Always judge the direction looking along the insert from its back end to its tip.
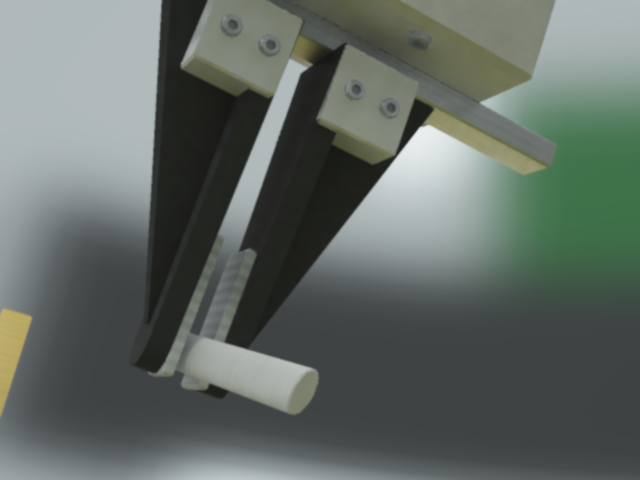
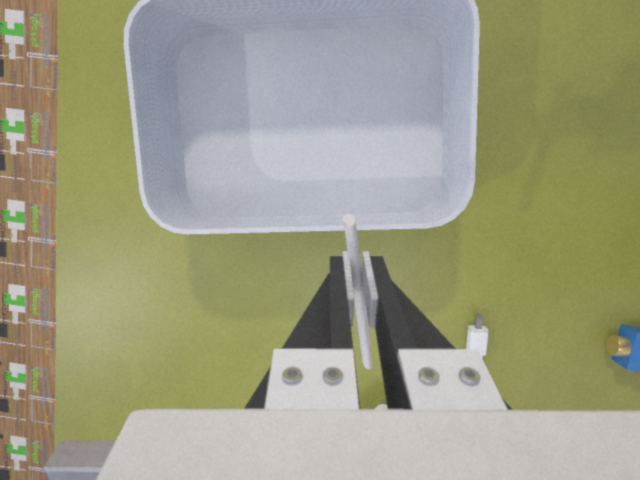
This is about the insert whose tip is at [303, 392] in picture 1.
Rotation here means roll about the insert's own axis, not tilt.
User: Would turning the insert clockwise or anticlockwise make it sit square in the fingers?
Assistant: Clockwise

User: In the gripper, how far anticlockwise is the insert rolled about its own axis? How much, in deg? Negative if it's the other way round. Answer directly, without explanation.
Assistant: +9
